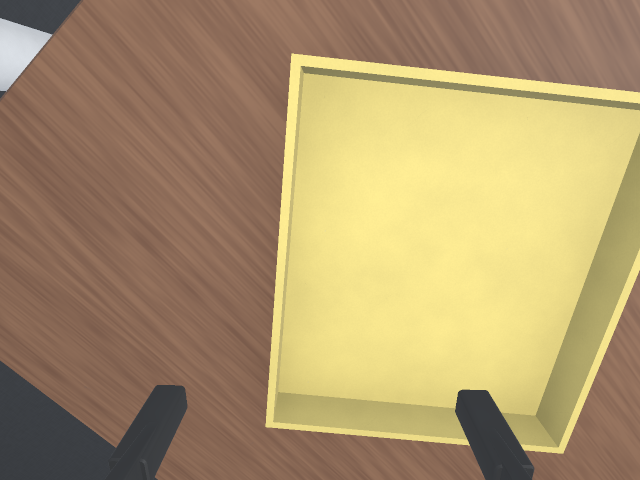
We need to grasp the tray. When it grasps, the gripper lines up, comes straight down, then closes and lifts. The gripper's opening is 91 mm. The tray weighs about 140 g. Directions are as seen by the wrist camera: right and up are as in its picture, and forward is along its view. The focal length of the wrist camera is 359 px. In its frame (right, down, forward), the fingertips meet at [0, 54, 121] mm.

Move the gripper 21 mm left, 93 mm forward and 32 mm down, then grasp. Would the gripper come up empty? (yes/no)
no

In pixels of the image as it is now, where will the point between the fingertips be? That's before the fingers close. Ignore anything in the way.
[286, 382]

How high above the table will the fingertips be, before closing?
6 mm
